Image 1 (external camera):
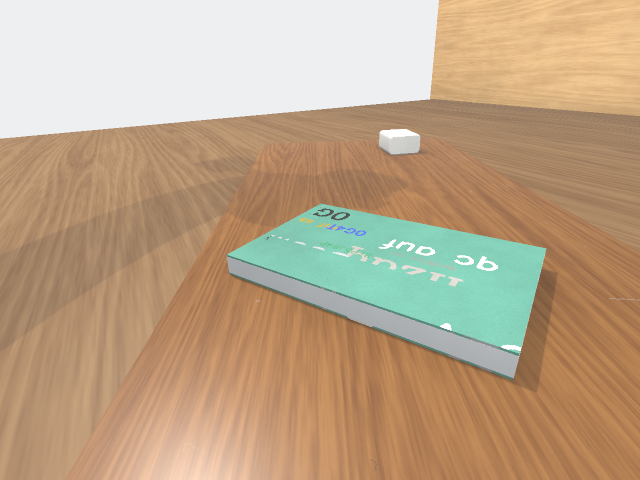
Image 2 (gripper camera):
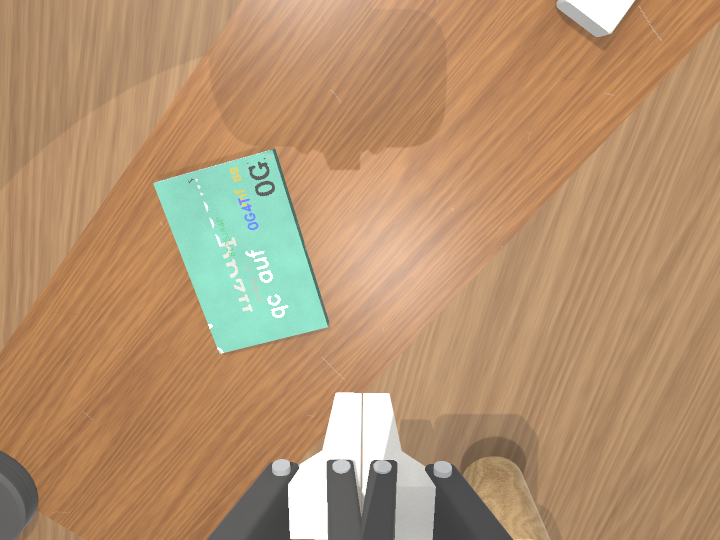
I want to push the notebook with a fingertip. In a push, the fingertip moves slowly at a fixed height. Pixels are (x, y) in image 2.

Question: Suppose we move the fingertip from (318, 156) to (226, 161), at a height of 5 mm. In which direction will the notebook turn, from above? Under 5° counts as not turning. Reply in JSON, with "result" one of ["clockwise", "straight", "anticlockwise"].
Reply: {"result": "anticlockwise"}
